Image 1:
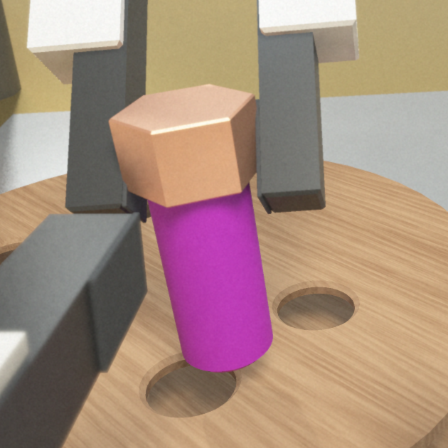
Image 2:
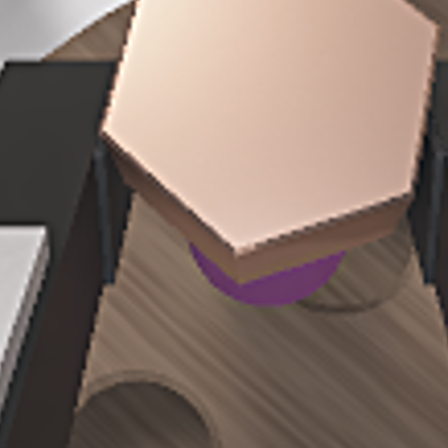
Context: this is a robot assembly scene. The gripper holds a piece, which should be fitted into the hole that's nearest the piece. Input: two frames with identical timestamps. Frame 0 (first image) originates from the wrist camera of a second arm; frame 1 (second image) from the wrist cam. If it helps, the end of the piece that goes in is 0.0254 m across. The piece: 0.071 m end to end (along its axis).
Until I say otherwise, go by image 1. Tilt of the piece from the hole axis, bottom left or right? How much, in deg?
3.1° right
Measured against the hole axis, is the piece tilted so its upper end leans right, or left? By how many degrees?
3.1° left
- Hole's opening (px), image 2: (340, 230)
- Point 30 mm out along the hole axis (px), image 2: (344, 188)
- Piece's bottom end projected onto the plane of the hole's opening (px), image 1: (232, 377)
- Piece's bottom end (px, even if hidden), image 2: (268, 229)
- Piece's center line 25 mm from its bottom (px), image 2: (269, 192)
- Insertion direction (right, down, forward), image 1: [0.03, 0.89, 0.45]
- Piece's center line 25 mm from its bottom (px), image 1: (214, 271)
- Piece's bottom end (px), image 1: (228, 347)
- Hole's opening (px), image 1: (190, 381)
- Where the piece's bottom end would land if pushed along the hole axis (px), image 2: (271, 241)
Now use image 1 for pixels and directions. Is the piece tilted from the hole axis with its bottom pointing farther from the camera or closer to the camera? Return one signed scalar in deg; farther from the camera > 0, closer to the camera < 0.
-0.8
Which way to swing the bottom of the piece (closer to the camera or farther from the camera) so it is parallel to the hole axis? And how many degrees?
0.8° farther
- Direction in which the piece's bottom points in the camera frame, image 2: [0.00, 0.36, 0.93]
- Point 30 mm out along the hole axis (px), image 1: (177, 293)
